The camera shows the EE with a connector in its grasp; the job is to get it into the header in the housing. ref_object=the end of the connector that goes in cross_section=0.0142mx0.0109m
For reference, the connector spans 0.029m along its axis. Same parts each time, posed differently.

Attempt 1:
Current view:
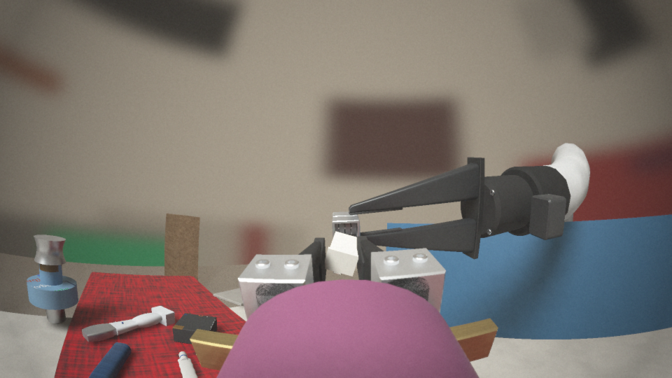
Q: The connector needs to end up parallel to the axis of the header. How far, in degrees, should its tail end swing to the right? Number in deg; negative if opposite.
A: 6

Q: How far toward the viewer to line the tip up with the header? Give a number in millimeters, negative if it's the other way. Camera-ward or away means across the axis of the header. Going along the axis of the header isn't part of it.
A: 2
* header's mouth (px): (346, 231)
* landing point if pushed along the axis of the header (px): (344, 234)
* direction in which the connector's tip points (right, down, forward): [0.11, -0.15, 0.98]
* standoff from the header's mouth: 16 mm

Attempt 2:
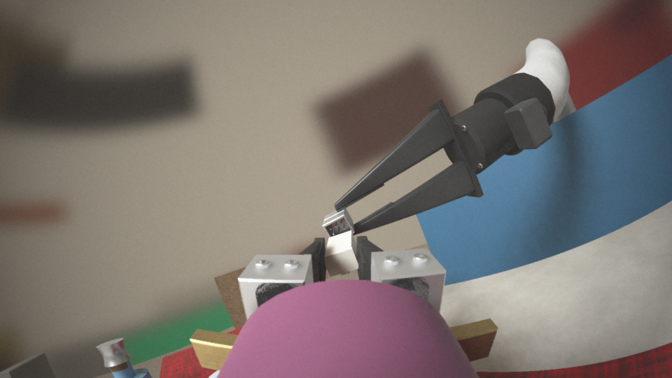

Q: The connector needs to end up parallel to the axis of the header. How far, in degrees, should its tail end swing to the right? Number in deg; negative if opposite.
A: 2
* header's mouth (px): (338, 229)
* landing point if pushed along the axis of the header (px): (343, 229)
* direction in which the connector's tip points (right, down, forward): [0.07, -0.17, 0.98]
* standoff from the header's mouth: 25 mm

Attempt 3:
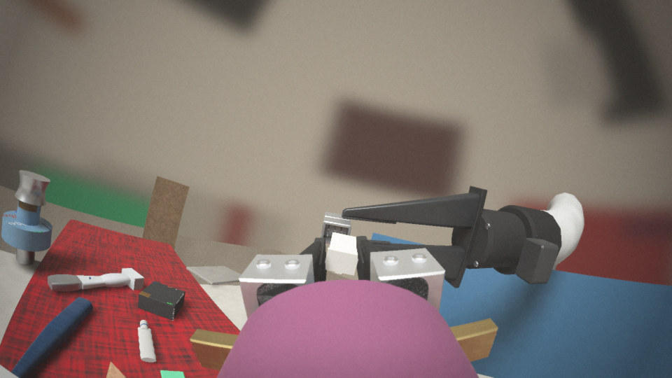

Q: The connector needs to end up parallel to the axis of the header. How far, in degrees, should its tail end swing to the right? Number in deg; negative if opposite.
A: 3

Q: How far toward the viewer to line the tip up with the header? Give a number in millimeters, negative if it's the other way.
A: 2
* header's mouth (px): (335, 234)
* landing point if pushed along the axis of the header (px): (342, 237)
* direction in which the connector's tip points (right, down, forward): [0.06, -0.14, 0.99]
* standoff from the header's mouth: 10 mm

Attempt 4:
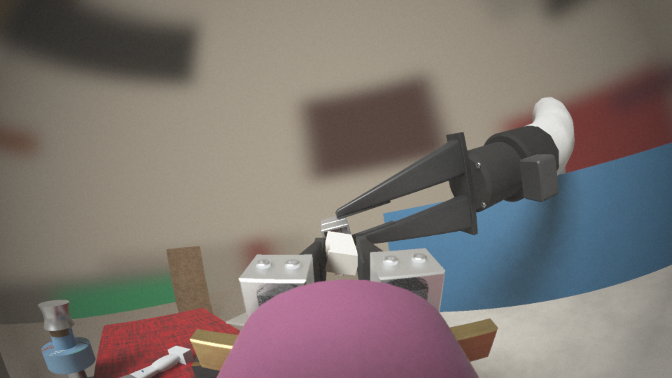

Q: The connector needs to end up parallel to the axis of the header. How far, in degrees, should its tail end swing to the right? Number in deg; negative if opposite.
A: 0

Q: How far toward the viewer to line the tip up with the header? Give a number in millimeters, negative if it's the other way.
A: -2
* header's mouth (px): (337, 237)
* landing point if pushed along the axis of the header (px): (336, 235)
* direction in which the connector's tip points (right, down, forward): [-0.07, -0.21, 0.98]
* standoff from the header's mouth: 11 mm

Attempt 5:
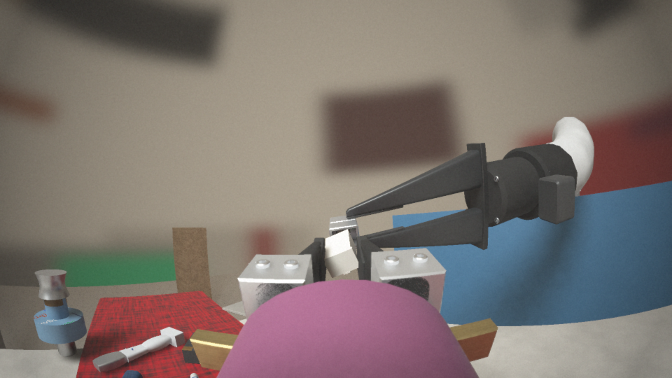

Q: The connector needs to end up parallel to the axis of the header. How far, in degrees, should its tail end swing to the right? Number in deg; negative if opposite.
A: 0

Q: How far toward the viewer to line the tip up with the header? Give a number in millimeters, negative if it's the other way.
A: 0
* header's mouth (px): (344, 238)
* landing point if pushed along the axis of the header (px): (340, 238)
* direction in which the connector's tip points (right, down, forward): [0.00, -0.19, 0.98]
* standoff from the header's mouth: 6 mm

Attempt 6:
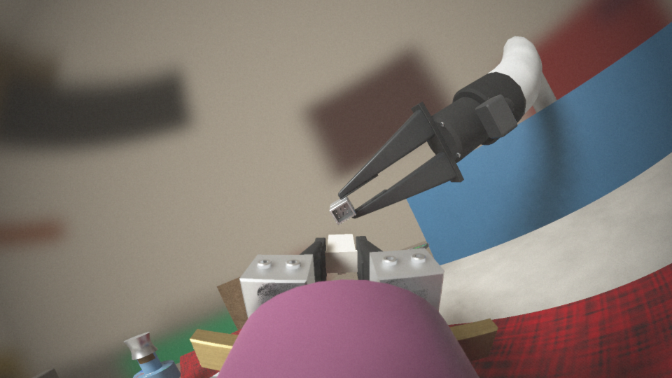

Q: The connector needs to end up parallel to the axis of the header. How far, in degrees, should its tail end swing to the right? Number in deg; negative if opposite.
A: 0

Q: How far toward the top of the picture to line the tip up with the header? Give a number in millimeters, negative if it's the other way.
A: 3
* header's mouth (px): (342, 212)
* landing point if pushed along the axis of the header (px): (339, 216)
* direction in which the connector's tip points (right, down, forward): [0.01, -0.14, 0.99]

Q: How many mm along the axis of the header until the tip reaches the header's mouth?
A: Unclear from nearly end-on: probably 47 to 70 mm. A side view would help.

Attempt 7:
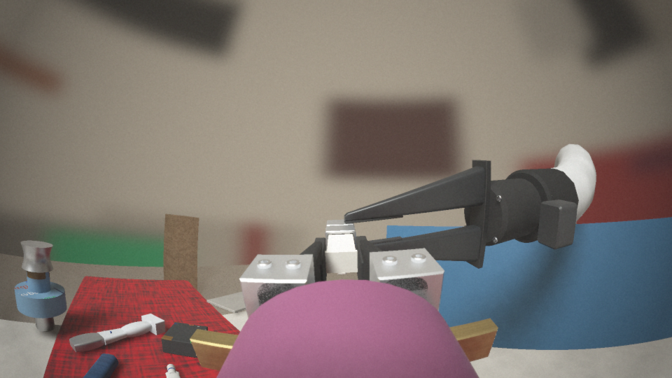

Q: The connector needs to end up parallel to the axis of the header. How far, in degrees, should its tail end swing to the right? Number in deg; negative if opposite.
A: 0

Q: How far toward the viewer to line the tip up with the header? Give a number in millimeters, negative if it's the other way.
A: 0
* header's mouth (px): (340, 242)
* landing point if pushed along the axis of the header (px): (340, 242)
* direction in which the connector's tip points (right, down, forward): [0.01, -0.14, 0.99]
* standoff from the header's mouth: 0 mm

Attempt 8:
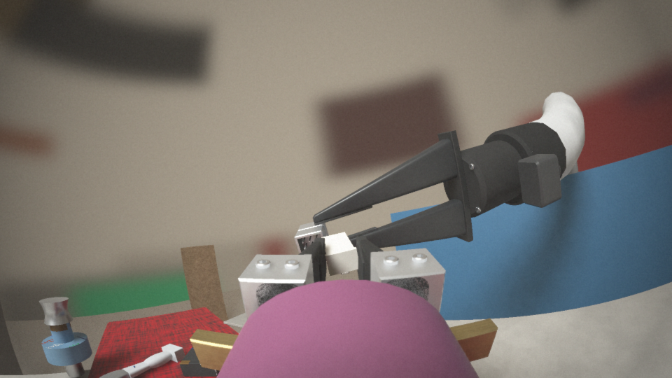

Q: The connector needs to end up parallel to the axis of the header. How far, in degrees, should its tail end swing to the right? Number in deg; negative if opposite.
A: -9

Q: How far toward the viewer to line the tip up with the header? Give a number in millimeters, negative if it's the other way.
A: -5
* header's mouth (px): (311, 244)
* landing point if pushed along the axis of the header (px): (334, 240)
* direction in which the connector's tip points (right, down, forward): [-0.14, -0.14, 0.98]
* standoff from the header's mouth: 4 mm
